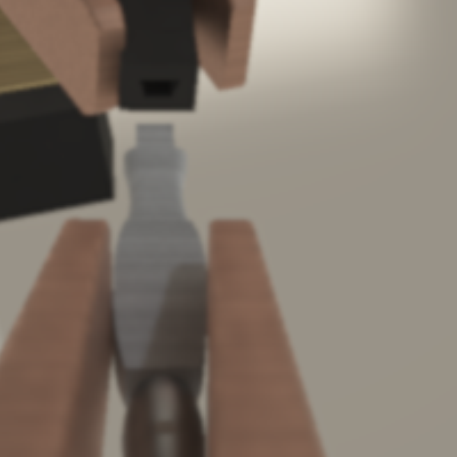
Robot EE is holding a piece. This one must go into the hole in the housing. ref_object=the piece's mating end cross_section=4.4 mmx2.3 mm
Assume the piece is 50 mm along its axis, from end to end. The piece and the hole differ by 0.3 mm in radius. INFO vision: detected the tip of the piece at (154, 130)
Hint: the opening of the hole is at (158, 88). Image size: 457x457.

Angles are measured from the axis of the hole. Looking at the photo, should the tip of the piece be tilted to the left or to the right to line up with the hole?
To the left.
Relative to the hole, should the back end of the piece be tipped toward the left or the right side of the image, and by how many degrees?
Toward the right side, 2 degrees
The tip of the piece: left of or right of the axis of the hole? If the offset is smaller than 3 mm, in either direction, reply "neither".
neither
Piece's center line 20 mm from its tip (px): (158, 252)
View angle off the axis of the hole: 38 degrees
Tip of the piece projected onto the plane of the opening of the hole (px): (149, 81)
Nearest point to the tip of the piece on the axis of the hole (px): (163, 137)
